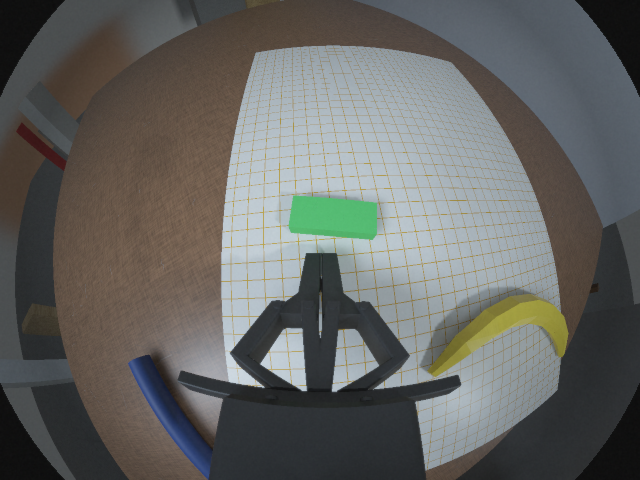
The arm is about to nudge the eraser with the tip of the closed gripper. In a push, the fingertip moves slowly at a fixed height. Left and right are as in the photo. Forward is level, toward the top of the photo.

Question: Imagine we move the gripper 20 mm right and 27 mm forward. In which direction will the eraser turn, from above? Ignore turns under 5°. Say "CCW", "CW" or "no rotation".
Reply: CCW

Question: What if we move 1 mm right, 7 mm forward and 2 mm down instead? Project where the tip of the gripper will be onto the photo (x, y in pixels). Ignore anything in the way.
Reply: (323, 251)

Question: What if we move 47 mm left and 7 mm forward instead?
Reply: (253, 250)
